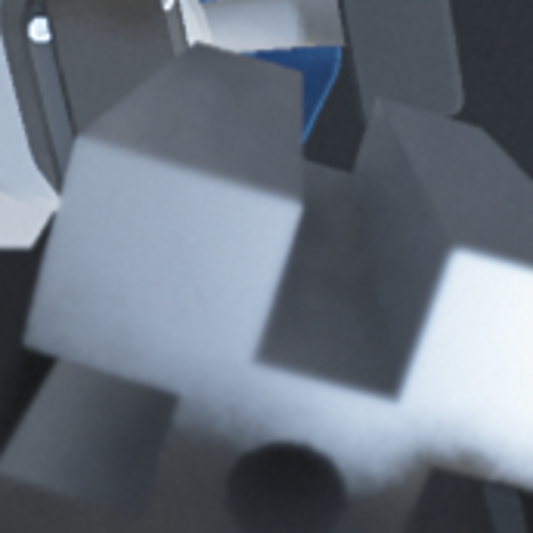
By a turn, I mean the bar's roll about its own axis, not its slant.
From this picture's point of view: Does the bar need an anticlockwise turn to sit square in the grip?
Yes
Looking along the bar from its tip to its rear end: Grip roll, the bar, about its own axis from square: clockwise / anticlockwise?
Anticlockwise
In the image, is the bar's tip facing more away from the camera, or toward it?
Away
